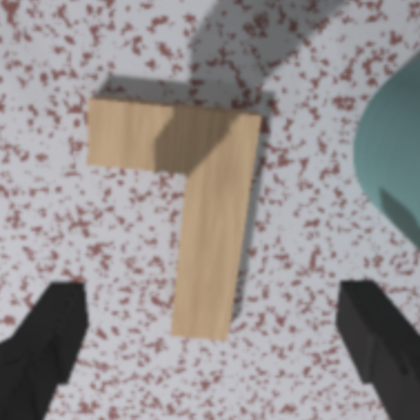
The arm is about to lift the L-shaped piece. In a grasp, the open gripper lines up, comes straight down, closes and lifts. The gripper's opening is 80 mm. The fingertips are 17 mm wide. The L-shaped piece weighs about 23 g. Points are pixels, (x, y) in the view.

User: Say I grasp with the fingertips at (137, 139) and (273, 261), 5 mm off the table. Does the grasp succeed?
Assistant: No
